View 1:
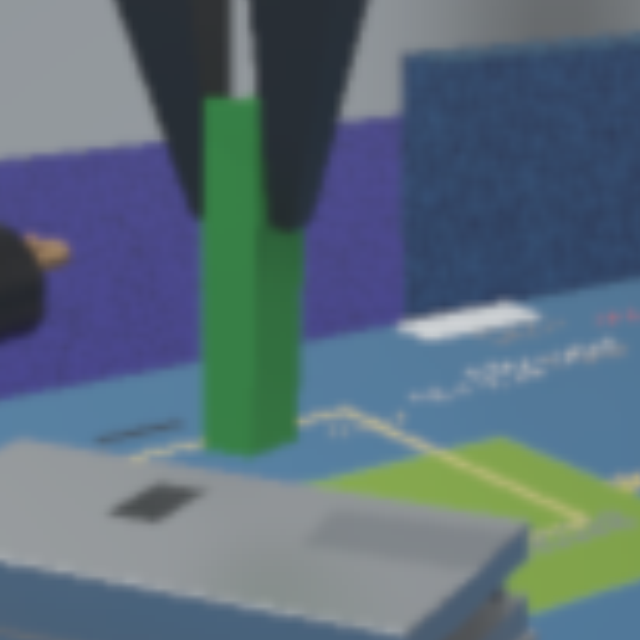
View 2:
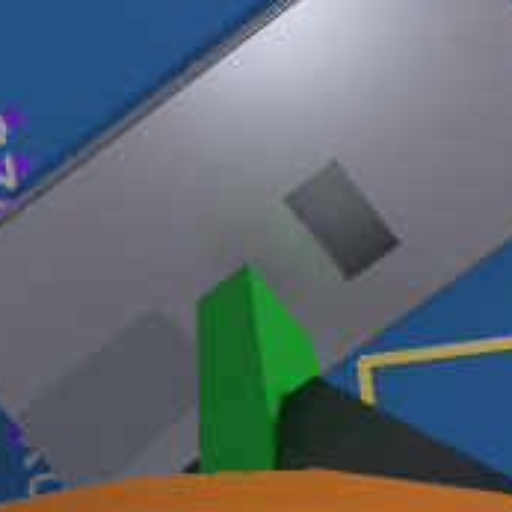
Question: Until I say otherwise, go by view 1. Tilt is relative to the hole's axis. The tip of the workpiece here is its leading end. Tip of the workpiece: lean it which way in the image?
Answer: Right
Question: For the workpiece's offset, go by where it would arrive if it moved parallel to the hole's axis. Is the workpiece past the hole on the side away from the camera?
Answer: No
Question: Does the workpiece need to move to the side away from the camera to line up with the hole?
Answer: Yes
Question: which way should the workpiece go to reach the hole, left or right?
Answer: left
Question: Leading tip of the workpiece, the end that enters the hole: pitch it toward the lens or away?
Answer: Away
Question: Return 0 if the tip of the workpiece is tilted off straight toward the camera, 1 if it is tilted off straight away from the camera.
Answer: 0
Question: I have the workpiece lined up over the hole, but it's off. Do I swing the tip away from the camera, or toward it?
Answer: Away from the camera.
